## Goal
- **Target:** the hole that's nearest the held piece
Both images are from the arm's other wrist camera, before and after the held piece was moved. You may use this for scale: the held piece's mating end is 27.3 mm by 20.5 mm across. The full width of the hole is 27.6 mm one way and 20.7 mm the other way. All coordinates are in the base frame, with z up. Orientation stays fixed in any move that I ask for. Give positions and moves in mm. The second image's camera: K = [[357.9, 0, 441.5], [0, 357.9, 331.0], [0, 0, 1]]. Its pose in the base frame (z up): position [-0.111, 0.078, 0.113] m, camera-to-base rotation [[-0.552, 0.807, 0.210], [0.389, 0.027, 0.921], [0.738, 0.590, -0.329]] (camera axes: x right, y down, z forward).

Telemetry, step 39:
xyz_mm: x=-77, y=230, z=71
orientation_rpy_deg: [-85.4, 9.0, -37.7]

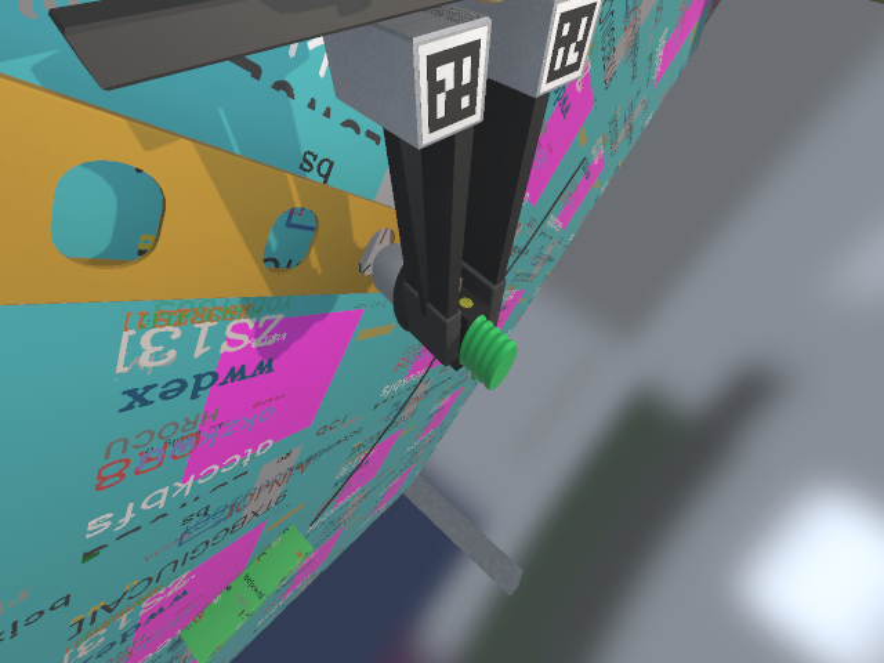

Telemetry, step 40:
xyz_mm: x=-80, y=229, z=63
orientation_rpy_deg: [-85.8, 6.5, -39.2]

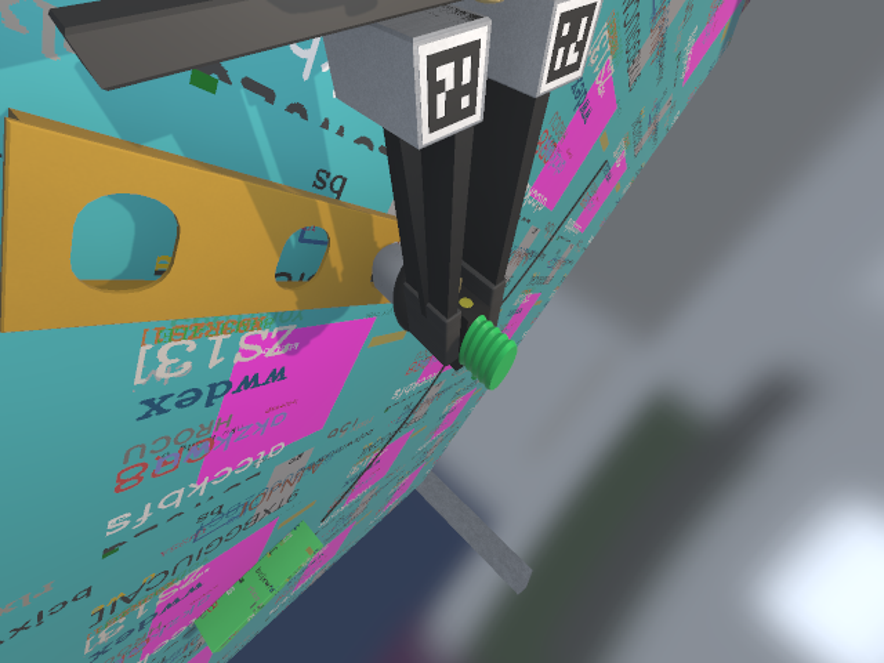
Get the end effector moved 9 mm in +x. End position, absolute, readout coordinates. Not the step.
x=-71, y=229, z=63
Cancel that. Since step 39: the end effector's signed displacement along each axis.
x=-3, y=-1, z=-8
